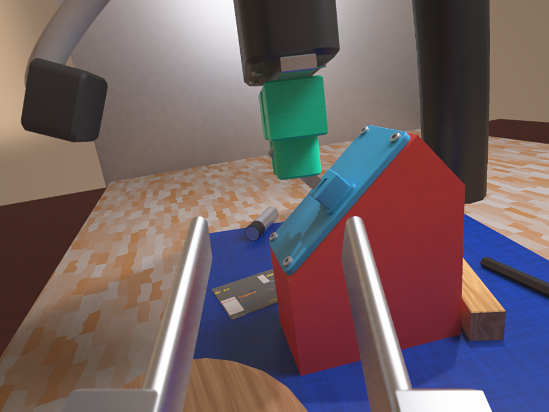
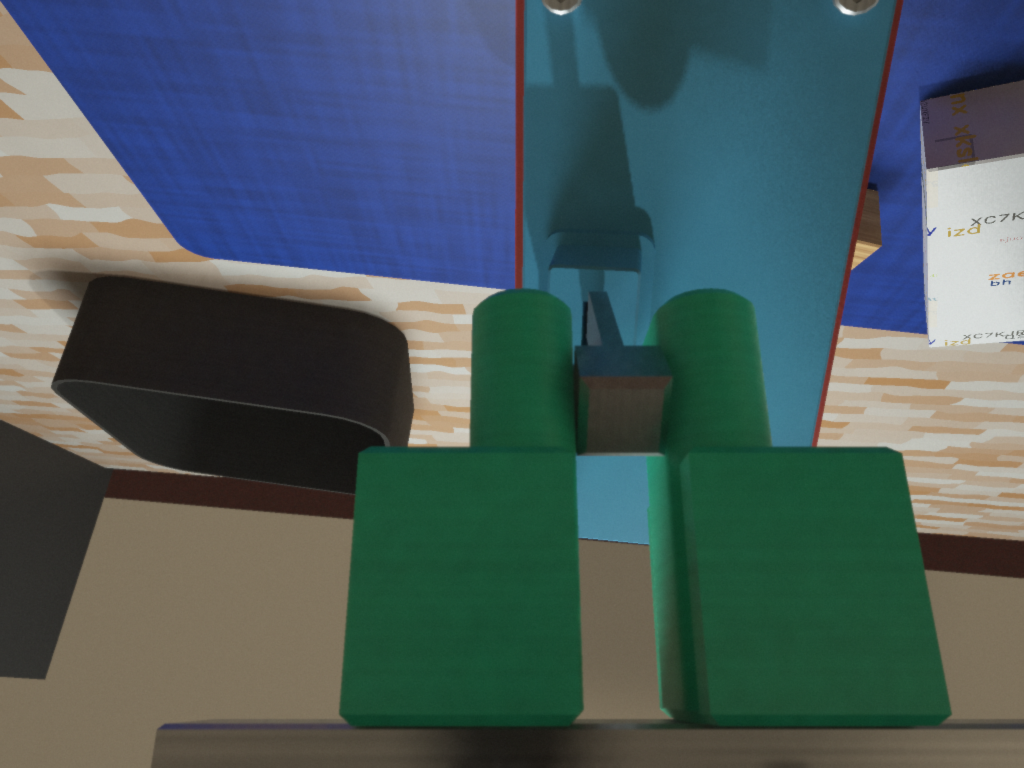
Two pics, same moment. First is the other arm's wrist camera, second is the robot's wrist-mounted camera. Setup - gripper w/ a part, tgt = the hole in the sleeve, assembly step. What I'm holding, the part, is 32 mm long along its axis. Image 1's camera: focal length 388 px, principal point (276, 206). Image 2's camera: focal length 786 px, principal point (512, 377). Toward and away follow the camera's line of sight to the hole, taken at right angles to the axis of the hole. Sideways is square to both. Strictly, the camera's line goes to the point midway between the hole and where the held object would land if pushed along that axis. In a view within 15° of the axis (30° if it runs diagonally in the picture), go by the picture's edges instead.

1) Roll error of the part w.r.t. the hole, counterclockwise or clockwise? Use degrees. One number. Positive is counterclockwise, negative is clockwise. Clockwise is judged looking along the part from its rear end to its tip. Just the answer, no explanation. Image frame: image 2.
0.0
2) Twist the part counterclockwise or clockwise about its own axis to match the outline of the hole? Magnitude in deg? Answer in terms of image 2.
0.0 degrees
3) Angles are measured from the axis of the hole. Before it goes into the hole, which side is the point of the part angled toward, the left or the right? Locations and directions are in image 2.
It's angled toward the left.
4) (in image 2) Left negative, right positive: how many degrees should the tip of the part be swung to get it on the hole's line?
9.2°
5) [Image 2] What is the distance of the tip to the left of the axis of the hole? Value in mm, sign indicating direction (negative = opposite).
0
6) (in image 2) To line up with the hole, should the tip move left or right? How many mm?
0 mm
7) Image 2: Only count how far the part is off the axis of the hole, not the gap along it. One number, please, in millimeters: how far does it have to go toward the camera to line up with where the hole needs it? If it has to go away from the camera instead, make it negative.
-2 mm
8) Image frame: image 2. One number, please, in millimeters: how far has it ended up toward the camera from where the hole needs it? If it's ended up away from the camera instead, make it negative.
+2 mm
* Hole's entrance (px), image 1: (322, 183)
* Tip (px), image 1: (317, 184)
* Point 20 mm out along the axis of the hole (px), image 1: (295, 160)
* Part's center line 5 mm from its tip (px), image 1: (310, 179)
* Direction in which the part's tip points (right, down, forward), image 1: [0.76, 0.63, 0.19]
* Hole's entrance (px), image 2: (591, 325)
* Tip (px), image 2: (596, 314)
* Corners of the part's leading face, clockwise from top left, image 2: (588, 291), (606, 291), (604, 337), (586, 337)
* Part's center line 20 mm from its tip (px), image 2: (612, 373)
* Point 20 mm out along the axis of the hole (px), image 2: (580, 383)
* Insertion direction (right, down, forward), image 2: [0.16, -0.43, 0.89]
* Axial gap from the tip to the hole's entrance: 1 mm
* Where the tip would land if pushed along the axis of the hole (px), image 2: (597, 311)
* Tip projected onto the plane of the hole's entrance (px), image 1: (318, 186)
